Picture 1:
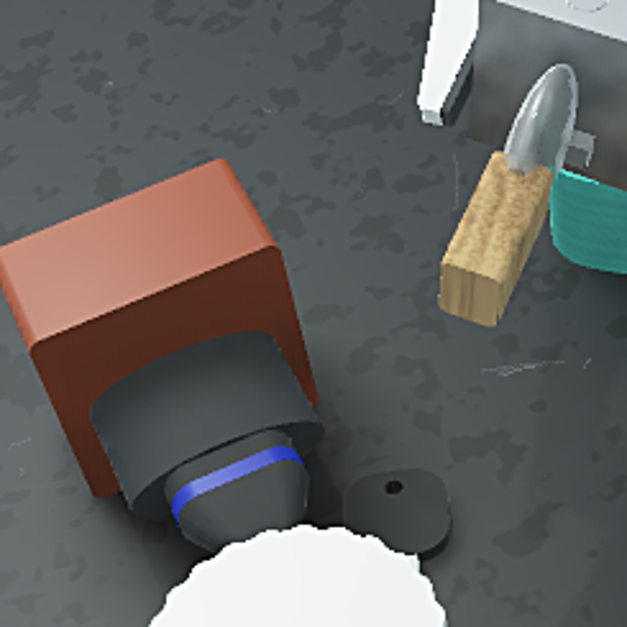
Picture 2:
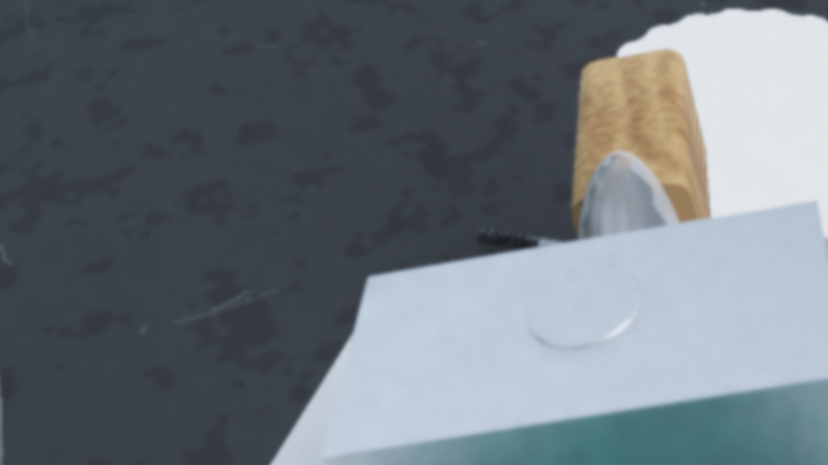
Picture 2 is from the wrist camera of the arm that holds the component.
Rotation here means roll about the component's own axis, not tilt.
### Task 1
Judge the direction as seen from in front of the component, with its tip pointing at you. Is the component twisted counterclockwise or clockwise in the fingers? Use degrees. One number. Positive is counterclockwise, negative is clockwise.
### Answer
-12.4
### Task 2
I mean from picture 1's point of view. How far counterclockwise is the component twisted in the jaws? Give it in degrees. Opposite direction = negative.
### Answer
-12.4
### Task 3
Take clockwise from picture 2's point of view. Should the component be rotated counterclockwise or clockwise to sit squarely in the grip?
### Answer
Clockwise
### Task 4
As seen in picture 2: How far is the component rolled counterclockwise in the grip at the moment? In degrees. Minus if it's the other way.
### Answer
+12.4
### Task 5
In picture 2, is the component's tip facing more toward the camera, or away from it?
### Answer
Away
